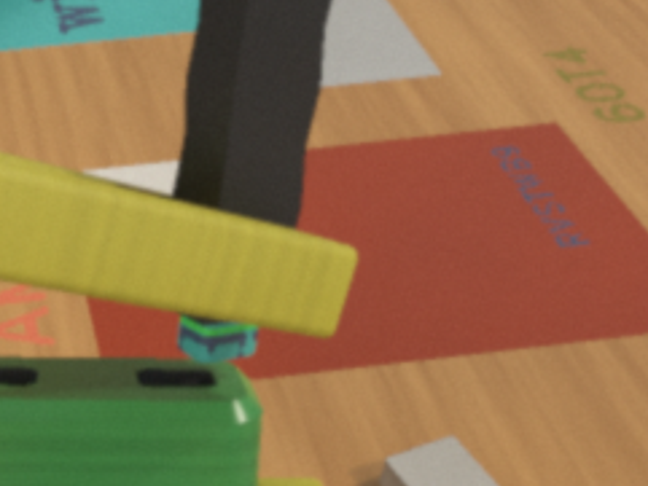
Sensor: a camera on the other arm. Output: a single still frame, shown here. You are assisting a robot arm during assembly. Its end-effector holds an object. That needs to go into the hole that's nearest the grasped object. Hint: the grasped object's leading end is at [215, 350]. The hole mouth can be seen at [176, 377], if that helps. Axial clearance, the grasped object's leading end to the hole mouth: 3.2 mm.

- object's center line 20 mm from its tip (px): [240, 174]
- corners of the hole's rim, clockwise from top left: [134, 368], [211, 369], [219, 388], [138, 387]
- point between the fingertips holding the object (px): [252, 263]
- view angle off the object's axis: 69 degrees
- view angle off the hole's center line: 70 degrees
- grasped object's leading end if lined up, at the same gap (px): [177, 350]
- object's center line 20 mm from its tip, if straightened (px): [225, 170]
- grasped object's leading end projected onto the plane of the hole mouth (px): [214, 378]

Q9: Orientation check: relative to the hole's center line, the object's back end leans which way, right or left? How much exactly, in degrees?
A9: 4 degrees right

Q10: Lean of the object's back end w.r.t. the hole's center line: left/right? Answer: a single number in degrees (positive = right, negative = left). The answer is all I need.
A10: 4

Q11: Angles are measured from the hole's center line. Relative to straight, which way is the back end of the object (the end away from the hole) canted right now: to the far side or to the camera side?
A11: Camera side

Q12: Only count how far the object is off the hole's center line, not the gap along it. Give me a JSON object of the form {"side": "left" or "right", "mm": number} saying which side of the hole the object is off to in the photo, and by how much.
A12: {"side": "right", "mm": 4}

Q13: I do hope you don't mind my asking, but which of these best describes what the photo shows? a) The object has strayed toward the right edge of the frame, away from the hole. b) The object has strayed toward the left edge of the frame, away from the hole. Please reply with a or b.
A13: a

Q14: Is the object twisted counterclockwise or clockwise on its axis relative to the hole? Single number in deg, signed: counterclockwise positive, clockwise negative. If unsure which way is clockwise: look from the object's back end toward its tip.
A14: 32

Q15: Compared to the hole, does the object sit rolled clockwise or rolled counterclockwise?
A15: counterclockwise
